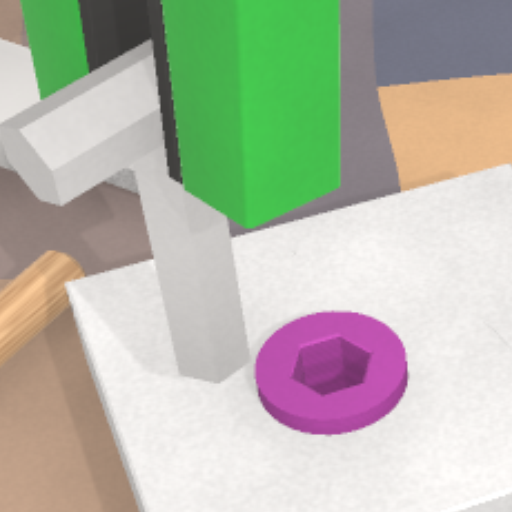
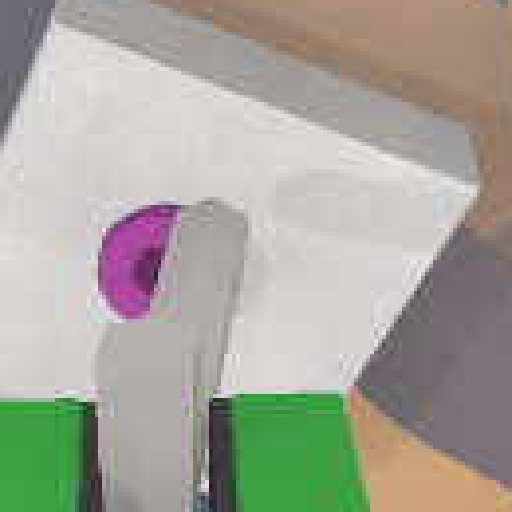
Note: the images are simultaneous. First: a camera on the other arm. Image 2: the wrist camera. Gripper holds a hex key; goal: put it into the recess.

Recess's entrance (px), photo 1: (331, 363)
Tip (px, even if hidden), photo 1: (212, 355)
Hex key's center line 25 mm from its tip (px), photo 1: (183, 204)
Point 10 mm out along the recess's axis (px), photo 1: (322, 303)
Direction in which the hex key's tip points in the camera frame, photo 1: [-0.10, 0.62, 0.78]
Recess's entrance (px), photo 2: (169, 276)
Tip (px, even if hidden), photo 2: (213, 227)
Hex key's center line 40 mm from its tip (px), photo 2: (152, 475)
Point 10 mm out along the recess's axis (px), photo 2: (163, 329)
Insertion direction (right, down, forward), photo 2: [0.08, -0.52, 0.85]
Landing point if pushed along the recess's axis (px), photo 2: (214, 195)
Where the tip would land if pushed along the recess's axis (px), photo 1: (220, 394)
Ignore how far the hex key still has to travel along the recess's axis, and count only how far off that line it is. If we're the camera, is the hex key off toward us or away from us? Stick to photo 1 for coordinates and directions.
toward us
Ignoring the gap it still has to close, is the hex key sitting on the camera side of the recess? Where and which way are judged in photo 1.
Yes
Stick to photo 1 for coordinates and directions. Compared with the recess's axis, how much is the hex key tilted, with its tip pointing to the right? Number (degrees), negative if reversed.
-1
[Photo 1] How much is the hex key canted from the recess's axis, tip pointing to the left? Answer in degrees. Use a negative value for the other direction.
1
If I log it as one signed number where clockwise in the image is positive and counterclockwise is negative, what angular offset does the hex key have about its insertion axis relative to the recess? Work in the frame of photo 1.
-23°
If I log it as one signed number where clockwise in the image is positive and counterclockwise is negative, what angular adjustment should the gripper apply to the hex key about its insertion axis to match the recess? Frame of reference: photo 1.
23°
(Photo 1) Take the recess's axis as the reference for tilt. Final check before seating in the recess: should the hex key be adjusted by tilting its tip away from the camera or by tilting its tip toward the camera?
It should be adjusted by tilting its tip 6° toward the camera.
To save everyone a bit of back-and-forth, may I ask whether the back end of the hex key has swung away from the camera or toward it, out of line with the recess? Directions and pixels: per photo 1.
Toward
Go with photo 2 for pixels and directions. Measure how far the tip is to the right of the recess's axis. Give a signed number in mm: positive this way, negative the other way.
4.6
